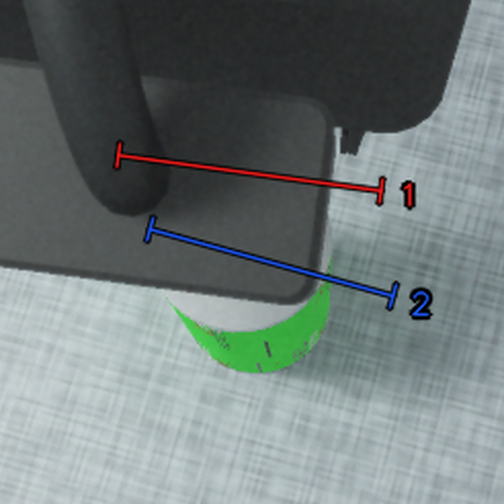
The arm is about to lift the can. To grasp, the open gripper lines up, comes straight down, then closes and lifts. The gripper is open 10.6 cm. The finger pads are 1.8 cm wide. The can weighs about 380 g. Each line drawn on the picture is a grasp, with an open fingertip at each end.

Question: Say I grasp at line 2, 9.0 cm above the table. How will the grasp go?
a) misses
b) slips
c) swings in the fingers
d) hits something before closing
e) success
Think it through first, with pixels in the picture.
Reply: Open fingertips: [150, 229] and [393, 296]
Way in: clear.
The fingers overlap it by 2.0 cm from their tips.
Width at the pads: 7.3 cm
Once gripped, the pads press on it head-on.
Weight: about 380 g
Center of mass: [249, 275], 0.1 cm horizontally from the middle of where it's gripped
The pads can hold that.
Answer: e
